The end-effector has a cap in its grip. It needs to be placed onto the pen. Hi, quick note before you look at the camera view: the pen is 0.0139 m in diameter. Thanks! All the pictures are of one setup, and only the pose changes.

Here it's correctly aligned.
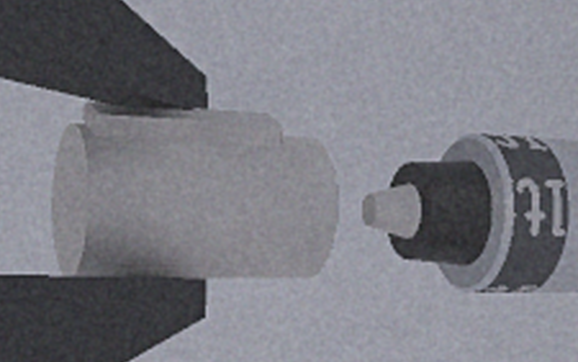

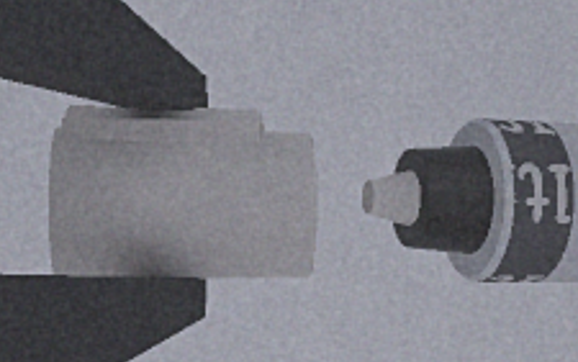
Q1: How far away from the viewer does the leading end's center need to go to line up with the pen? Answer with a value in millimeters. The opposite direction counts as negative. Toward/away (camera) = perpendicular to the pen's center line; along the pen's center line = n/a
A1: 2.4
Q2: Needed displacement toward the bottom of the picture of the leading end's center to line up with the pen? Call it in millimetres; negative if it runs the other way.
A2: -1.2
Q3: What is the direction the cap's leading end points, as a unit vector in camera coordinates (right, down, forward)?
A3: [0.99, 0.01, 0.17]

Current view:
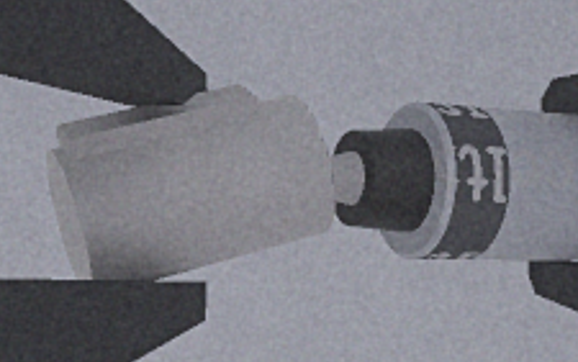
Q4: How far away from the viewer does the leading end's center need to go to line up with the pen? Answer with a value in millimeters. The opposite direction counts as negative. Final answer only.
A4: 5.4
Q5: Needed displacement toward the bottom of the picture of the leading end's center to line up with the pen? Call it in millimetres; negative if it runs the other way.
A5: 1.6
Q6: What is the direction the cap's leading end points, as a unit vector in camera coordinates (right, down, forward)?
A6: [0.89, -0.26, 0.38]

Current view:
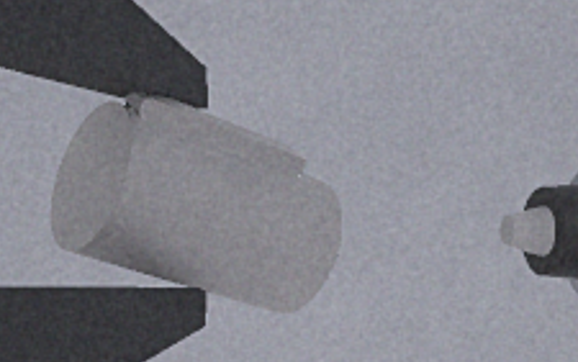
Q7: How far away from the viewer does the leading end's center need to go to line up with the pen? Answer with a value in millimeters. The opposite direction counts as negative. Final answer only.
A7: 3.5
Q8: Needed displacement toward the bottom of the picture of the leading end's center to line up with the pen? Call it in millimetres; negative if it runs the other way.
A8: -2.5
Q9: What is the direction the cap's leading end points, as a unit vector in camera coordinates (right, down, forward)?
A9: [0.74, 0.28, 0.62]

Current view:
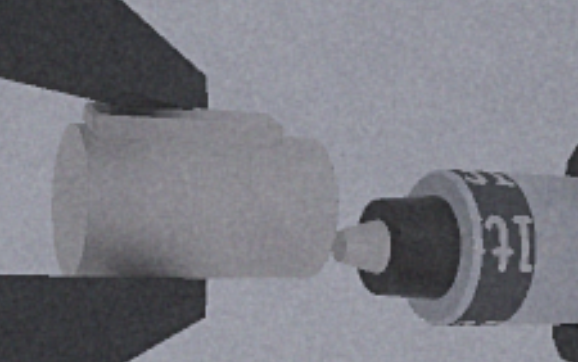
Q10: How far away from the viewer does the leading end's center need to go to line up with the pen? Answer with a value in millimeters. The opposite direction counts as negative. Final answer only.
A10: 2.8
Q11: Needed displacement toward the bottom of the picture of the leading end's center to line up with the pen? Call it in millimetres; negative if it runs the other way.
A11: 4.7
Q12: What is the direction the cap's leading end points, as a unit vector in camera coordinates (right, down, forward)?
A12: [0.88, 0.02, 0.47]

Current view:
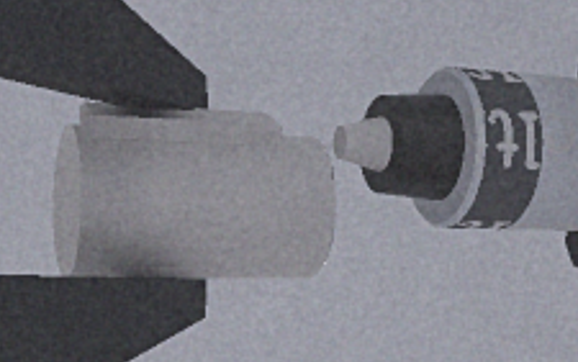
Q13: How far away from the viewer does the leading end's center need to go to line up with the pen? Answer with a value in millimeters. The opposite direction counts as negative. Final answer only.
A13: 1.4
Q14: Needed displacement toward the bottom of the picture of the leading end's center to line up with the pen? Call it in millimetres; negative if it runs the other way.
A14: -8.2
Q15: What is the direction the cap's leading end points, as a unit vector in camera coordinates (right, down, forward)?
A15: [0.90, 0.02, 0.43]

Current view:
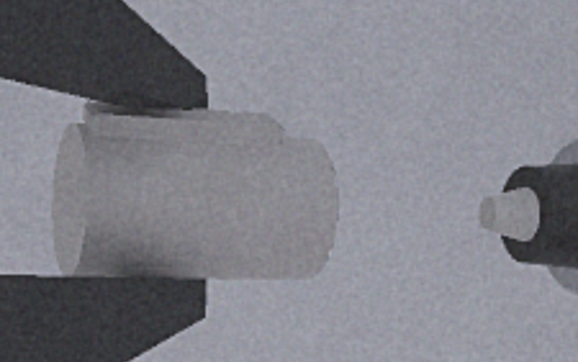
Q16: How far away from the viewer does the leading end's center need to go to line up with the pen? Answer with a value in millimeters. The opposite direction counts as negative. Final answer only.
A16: -6.9
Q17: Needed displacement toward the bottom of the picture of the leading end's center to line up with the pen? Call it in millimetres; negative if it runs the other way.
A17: -0.1
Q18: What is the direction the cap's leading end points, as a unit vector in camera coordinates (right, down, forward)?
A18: [0.89, 0.03, 0.46]

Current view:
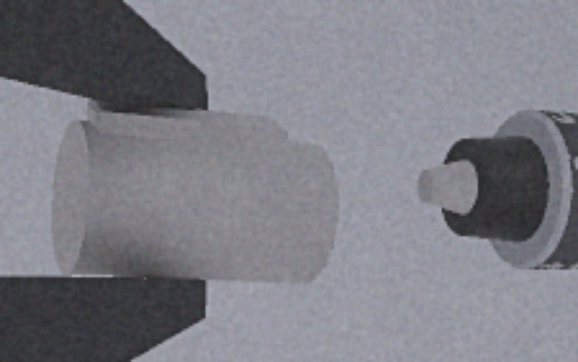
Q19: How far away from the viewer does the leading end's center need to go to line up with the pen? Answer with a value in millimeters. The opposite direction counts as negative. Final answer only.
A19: -3.9
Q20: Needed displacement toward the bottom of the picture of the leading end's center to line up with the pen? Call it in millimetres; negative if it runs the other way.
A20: -4.0
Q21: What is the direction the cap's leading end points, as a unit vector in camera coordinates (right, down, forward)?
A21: [0.88, 0.06, 0.47]
